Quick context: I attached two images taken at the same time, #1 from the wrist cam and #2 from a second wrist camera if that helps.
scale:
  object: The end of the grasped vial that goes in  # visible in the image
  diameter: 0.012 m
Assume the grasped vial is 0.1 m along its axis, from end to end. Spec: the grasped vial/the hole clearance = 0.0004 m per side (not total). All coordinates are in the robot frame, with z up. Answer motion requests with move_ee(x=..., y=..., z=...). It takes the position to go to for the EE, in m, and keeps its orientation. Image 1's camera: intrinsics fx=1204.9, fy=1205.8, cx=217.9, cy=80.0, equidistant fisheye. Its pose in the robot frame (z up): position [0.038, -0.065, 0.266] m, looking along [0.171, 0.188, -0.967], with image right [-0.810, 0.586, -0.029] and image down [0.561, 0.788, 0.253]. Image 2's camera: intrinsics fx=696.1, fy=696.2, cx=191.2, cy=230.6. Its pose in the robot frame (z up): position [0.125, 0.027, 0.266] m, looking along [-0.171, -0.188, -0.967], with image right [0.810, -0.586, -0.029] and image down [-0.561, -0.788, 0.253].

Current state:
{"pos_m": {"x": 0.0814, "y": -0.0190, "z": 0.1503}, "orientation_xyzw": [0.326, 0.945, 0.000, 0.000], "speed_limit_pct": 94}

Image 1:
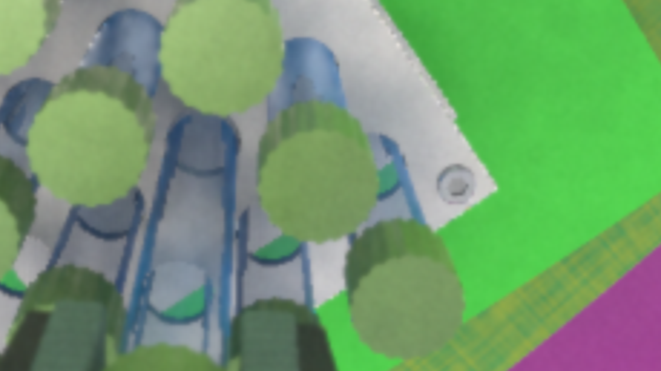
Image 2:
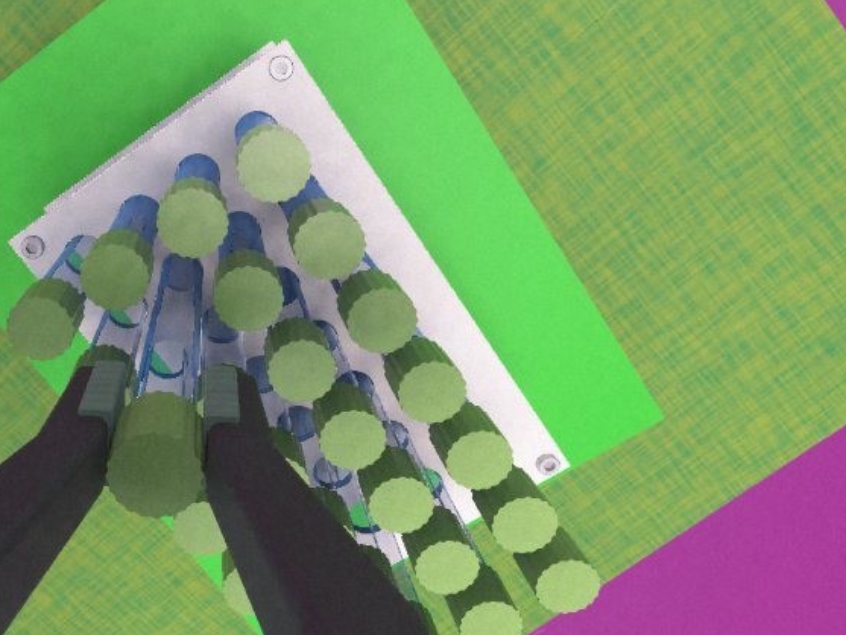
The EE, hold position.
move_ee(x=0.0814, y=-0.0190, z=0.1503)
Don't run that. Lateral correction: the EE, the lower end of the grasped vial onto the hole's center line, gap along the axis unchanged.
move_ee(x=0.0812, y=-0.0191, z=0.1503)
